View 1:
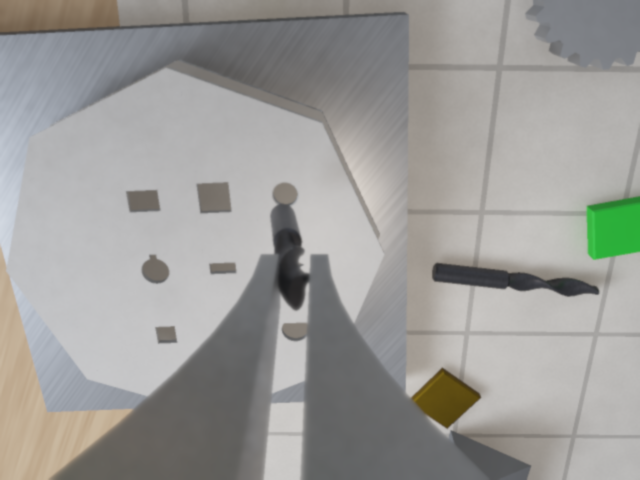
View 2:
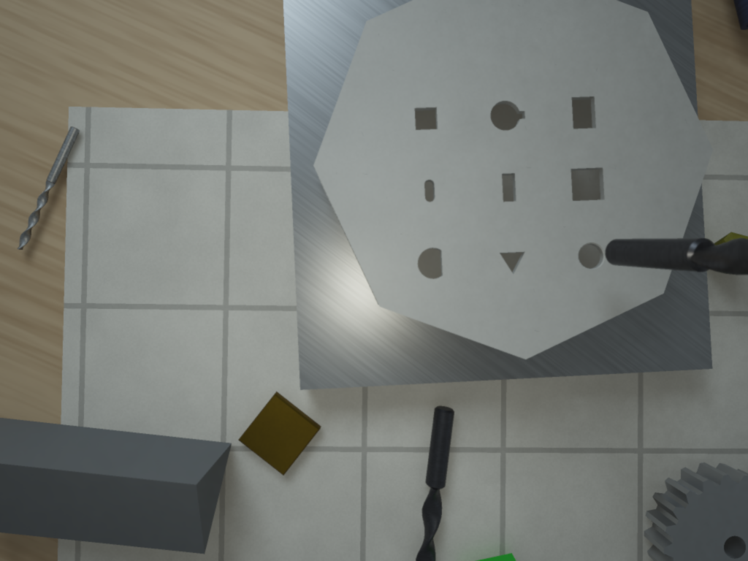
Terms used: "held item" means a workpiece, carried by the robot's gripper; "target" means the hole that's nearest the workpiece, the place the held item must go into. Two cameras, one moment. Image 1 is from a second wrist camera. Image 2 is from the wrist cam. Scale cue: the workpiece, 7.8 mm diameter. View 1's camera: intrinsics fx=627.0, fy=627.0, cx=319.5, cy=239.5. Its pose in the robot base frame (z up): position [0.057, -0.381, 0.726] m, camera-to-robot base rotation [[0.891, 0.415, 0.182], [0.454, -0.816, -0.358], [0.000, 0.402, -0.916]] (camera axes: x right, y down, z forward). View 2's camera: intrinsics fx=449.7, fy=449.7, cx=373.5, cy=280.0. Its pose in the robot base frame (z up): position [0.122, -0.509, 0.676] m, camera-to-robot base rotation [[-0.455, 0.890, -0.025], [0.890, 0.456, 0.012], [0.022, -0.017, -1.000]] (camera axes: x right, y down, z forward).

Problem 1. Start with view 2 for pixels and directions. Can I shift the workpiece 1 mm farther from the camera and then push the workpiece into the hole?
Not yet. Swing the workpiece's tail end 7 degrees up in the image and 6 degrees closer to the camera, pivoting on its leading end. Then make that move, and guide it straight in.
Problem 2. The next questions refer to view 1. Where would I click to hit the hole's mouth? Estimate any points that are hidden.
x=285, y=194
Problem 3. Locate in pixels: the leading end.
x=282, y=215
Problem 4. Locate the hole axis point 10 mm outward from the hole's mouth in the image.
x=283, y=205
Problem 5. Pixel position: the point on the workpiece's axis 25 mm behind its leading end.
x=286, y=237
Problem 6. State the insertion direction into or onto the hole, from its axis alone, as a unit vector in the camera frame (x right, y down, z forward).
[0.00, -0.40, 0.92]
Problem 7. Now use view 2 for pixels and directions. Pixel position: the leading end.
x=615, y=252
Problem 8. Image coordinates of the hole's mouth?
x=591, y=256
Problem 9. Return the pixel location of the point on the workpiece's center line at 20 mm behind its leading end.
x=670, y=254
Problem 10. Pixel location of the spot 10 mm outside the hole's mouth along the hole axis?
x=608, y=253
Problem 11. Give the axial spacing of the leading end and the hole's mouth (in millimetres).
16
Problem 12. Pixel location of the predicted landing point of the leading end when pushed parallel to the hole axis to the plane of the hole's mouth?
x=588, y=255
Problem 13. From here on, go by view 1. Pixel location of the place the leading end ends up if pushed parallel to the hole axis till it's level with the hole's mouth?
x=285, y=197
